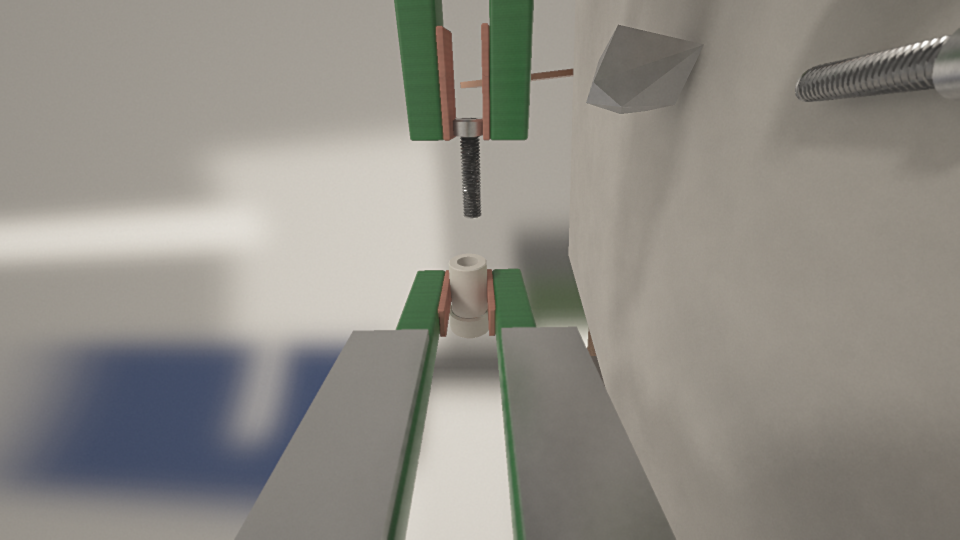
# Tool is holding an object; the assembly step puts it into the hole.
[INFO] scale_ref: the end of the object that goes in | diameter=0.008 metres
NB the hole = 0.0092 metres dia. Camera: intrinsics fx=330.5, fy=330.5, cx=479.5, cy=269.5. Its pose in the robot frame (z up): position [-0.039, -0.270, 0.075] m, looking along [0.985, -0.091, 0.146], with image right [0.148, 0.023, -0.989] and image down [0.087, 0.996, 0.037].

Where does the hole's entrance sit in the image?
(467, 261)

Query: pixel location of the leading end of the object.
(472, 215)

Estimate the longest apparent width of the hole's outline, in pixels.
21

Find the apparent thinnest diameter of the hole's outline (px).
10

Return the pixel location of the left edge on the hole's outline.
(456, 261)

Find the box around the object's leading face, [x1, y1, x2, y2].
[463, 212, 481, 218]

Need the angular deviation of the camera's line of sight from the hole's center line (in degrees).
63

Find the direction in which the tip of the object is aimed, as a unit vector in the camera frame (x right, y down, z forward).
[0.02, 0.88, 0.48]

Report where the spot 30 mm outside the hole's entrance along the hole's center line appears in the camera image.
(464, 191)

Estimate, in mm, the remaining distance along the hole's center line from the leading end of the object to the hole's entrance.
16.6 mm

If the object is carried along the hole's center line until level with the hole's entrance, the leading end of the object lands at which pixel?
(473, 250)

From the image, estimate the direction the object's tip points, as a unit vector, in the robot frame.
[0.55, 0.83, 0.08]

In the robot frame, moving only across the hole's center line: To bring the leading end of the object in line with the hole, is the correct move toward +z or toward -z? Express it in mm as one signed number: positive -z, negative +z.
-1.2

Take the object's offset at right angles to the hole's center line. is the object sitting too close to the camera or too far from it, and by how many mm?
too far from the camera, 10.3 mm

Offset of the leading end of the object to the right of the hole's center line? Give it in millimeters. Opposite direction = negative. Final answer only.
2.9

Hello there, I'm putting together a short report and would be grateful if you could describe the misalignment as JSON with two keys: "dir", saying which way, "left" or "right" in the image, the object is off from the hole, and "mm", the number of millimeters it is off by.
{"dir": "right", "mm": 2.9}

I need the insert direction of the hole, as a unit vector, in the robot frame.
[0.55, 0.83, 0.08]
